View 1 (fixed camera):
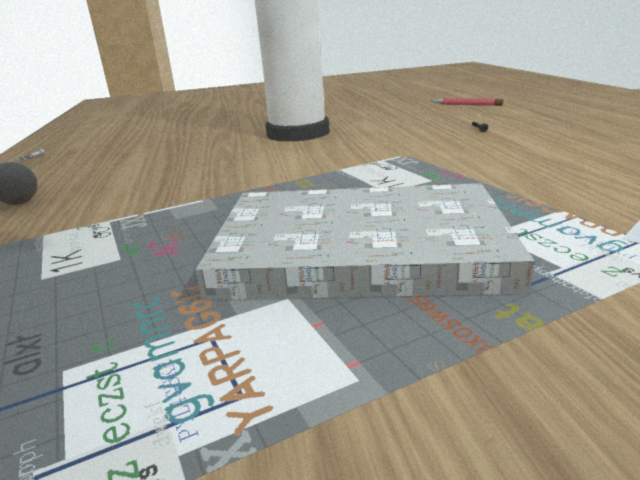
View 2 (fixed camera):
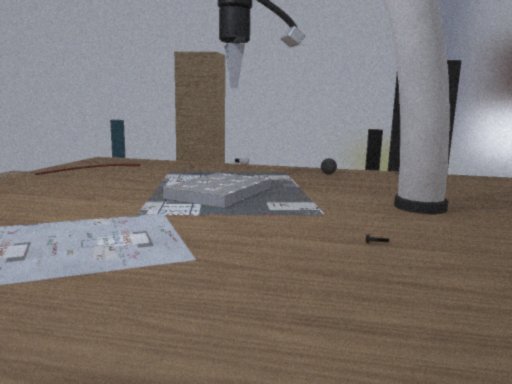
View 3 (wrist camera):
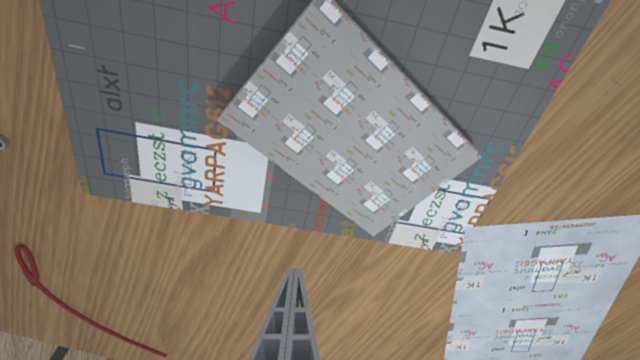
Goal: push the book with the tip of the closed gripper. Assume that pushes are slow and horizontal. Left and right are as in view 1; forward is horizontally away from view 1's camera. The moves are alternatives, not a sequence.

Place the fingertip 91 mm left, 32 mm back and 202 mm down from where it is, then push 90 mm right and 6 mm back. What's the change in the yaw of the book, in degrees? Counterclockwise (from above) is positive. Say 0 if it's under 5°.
12

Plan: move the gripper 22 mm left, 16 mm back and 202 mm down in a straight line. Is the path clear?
No

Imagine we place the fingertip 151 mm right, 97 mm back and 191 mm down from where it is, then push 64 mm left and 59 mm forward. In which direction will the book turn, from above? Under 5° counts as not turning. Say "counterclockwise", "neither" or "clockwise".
counterclockwise

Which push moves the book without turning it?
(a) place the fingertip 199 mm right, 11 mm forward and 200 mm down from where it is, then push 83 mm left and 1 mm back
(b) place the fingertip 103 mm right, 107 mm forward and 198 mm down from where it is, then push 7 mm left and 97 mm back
(a)

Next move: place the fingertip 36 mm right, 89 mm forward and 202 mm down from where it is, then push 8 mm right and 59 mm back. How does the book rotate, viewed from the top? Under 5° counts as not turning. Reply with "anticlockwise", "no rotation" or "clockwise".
no rotation

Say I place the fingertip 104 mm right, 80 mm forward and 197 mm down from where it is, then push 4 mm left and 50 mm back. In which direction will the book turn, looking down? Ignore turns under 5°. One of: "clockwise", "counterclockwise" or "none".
clockwise

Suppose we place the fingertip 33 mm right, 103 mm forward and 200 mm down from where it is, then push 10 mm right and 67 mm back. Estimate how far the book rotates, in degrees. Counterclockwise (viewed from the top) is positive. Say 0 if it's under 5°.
0

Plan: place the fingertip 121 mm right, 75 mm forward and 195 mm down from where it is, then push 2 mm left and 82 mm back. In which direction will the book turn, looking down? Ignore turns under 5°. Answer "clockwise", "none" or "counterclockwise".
clockwise

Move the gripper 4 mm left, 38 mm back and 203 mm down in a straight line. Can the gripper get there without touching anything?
No

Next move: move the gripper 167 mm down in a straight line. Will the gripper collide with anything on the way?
No

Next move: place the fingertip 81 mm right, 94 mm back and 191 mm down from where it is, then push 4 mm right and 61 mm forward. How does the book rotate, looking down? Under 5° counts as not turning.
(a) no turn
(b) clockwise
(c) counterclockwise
c

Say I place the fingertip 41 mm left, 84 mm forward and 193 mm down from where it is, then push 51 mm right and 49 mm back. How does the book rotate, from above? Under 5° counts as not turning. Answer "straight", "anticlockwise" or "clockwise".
anticlockwise

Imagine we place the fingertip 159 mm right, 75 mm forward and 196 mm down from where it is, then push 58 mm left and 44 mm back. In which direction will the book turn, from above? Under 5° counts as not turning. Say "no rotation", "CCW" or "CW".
CW

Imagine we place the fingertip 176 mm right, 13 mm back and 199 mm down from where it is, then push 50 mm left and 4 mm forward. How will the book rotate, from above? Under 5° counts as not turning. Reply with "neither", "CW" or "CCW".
neither
